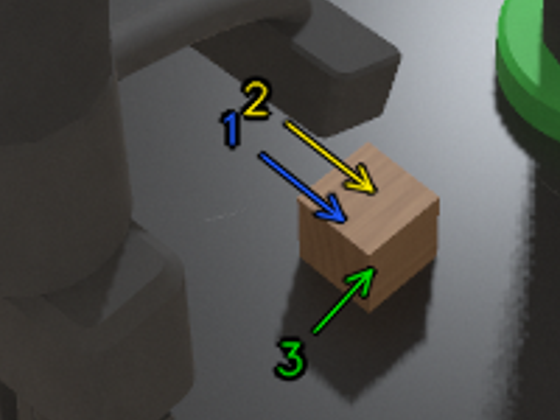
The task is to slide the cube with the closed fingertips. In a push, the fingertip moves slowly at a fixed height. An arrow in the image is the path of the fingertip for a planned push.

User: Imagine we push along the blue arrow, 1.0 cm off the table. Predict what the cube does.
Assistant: It slides along with almost no turn.
